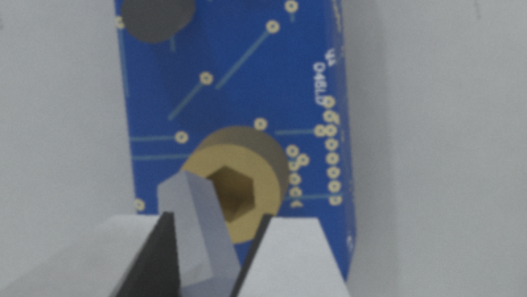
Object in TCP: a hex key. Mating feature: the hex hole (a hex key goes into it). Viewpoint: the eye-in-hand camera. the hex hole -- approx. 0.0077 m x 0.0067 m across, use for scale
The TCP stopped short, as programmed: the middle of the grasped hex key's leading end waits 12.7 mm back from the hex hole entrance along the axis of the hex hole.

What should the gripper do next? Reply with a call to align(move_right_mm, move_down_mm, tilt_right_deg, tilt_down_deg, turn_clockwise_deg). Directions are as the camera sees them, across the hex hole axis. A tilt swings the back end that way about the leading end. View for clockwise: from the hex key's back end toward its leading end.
align(2.2, 3.9, -17, -1, -3)
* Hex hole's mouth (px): [227, 194]
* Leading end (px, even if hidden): [185, 196]
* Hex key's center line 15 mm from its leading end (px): [196, 241]
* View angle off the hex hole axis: 21°
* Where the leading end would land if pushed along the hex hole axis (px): [207, 165]
